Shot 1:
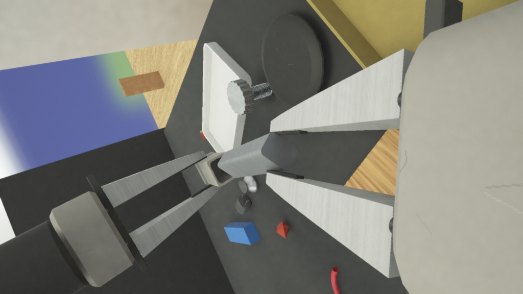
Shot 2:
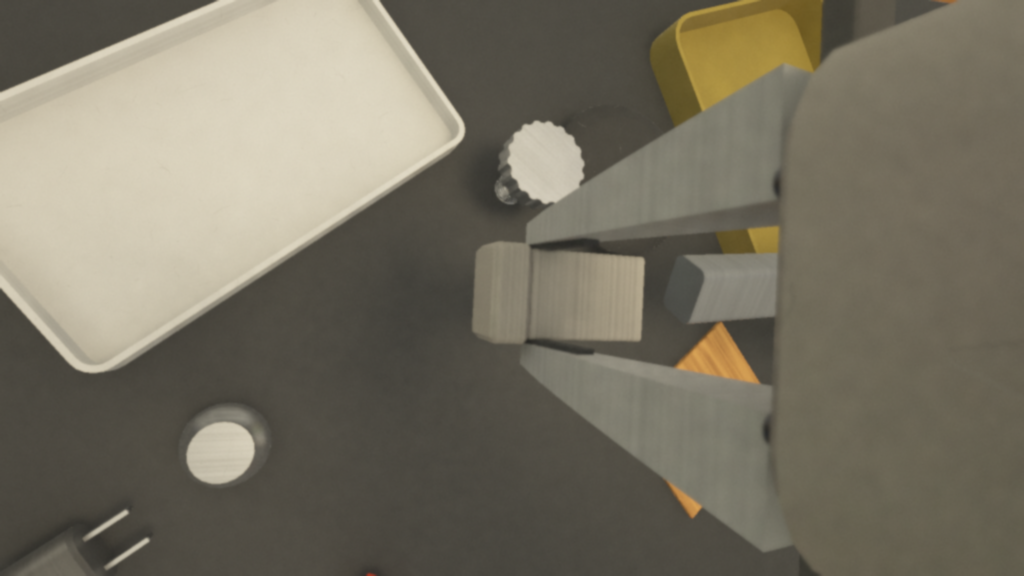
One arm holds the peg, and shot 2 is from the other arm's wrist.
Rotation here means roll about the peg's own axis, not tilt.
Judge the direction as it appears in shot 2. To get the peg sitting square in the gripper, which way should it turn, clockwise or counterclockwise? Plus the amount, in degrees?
29 degrees clockwise
